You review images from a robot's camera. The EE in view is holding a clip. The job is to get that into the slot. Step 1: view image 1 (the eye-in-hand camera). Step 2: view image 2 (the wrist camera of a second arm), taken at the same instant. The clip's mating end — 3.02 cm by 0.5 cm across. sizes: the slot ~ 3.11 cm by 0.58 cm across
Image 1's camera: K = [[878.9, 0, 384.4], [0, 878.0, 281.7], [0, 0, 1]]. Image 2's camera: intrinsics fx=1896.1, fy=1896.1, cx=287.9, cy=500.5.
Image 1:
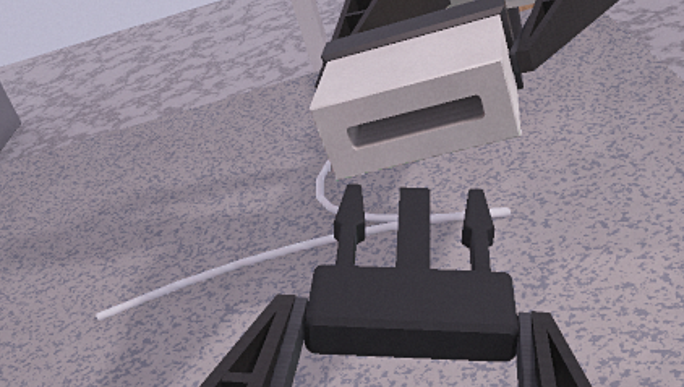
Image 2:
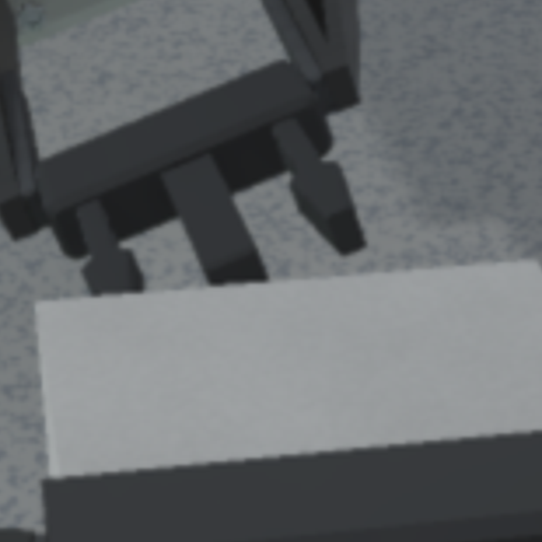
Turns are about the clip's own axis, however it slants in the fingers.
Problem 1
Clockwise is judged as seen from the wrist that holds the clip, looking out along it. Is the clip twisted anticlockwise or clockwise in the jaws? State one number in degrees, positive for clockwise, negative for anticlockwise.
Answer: 0
